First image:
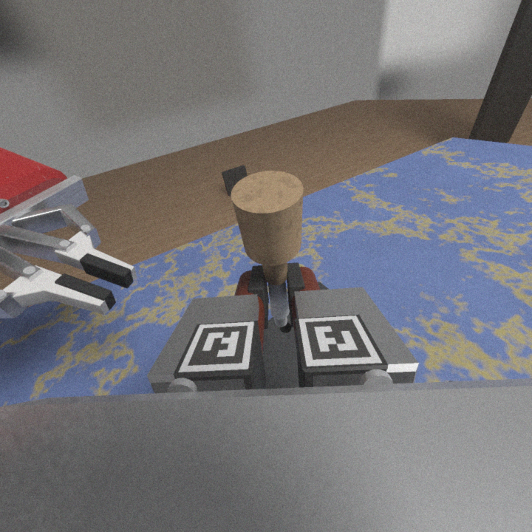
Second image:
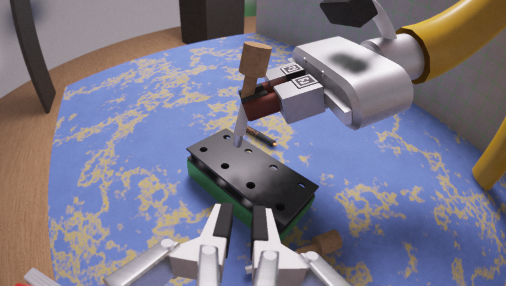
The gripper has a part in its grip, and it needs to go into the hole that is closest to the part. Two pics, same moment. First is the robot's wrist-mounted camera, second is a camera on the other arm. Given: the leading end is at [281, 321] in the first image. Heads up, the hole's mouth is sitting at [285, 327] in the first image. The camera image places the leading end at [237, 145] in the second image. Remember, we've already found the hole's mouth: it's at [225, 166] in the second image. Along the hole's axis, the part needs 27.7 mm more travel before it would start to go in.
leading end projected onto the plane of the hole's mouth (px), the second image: [235, 167]
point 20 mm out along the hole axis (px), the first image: [284, 312]
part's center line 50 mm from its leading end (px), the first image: [275, 272]
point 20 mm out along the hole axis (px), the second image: [225, 150]
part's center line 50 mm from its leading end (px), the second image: [247, 94]
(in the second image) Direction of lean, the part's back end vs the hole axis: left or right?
right
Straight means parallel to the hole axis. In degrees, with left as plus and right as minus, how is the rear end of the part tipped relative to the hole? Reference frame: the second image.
-6°
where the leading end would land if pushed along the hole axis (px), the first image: [283, 341]
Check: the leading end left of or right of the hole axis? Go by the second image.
right
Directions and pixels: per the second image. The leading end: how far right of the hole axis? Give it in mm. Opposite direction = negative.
11
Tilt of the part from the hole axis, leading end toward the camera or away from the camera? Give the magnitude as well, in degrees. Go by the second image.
toward, 1°
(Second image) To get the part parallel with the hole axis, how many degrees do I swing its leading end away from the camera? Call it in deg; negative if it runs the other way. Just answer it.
1
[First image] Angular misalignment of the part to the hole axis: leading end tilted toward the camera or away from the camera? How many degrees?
away, 6°
